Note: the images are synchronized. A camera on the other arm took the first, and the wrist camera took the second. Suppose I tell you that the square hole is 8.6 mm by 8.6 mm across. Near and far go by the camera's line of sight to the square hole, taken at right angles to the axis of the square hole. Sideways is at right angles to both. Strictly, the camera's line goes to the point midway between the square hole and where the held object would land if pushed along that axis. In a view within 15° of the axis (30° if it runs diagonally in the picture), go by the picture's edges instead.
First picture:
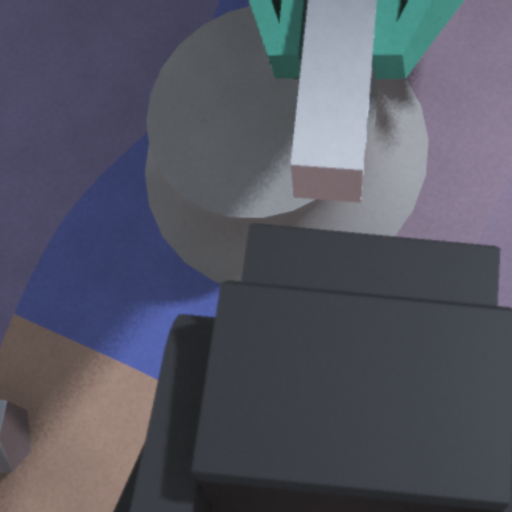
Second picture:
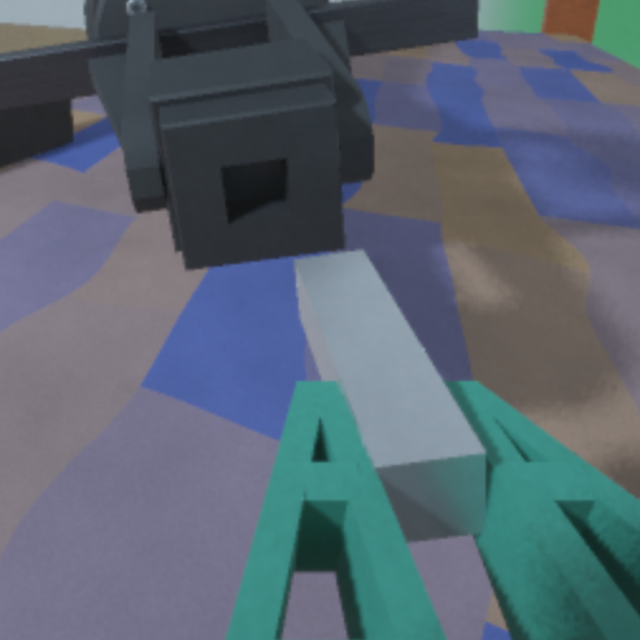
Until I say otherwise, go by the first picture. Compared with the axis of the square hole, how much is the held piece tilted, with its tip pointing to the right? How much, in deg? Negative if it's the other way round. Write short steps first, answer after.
Tip at [326, 184]
20 mm back along its center line: [341, 26]
If it were straight, that would be at [344, 32]
The difference has a component of 3.6 px to the left
At about 8.74 px/mm, that's 3.6 / 8.74 = 0.4 mm
Its back end leans asin(0.4 / 20) = 1° that way, so its tip points to the right
Answer: +1
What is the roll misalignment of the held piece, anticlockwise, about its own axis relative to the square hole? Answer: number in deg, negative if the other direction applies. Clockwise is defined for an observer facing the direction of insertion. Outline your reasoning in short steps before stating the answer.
Across its tip, its midline runs from [292, 181] to [361, 186]
Matched to the square hole, that would run from [292, 181] to [361, 186]
So it's rolled about 0°
Answer: 0
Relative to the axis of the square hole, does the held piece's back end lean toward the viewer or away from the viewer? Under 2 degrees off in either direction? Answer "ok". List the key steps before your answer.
Tip at [326, 184]
20 mm back along its center line: [341, 26]
If it were straight, that would be at [344, 32]
The difference has a component of 5.4 px toward the viewer
At about 5.72 px/mm, that's 5.4 / 5.72 = 0.9 mm
Its back end leans asin(0.9 / 20) = 3° that way, so its tip points away from the viewer
Answer: Toward
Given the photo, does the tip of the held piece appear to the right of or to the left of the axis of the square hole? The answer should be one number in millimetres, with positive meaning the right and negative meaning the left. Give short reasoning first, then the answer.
Tip at [326, 184], square hole at [369, 284]
Gap along the axis ≈ 13.5 mm
Pushed straight in, it lands at [313, 298]
Its miss has a component of 54.6 px to the left
Scale that way ≈ 9.89 px/mm
Offset = 54.6 / 9.89 = 5.5 mm
Answer: -5.5
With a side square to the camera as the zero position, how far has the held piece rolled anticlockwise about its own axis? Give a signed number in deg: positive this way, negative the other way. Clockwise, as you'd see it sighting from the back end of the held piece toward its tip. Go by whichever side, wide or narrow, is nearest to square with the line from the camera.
-3
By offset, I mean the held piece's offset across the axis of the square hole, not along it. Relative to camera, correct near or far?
Near
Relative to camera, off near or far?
Far
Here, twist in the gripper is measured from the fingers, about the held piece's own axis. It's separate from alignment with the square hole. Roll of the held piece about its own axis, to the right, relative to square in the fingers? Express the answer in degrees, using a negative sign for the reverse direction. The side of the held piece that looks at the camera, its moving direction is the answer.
+9
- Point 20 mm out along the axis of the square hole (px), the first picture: [386, 113]
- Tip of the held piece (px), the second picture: [330, 284]
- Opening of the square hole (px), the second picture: [256, 191]
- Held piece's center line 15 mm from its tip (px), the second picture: [382, 394]
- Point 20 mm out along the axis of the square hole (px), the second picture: [288, 297]
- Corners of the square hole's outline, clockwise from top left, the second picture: [220, 167], [287, 157], [292, 215], [228, 224]
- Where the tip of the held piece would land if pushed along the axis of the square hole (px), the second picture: [302, 215]
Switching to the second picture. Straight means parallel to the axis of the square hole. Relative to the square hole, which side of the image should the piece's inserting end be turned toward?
Right
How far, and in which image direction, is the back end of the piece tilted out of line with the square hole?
2° to the right
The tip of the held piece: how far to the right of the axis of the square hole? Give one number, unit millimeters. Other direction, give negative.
+4.6
